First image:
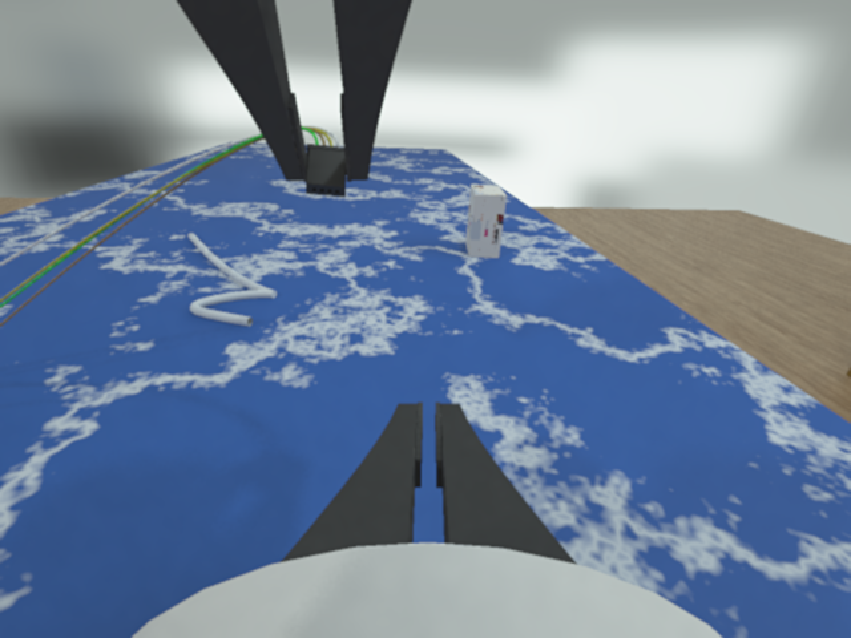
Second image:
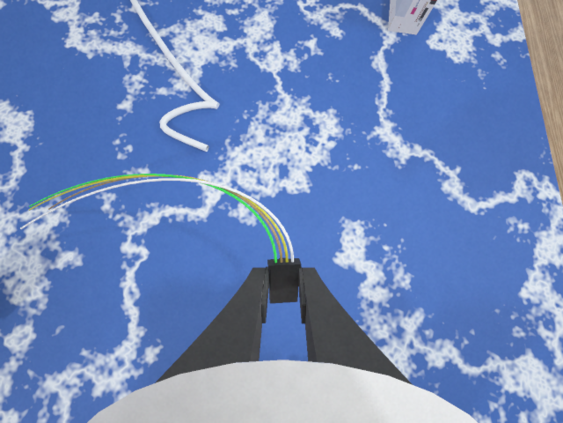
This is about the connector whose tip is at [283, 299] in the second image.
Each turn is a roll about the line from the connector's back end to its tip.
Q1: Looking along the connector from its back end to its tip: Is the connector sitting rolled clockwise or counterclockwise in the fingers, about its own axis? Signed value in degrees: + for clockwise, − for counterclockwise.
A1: -7
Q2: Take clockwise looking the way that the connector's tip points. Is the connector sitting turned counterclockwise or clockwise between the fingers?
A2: counterclockwise
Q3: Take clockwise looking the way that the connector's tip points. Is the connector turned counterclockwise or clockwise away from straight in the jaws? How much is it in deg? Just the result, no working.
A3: counterclockwise, 7 deg
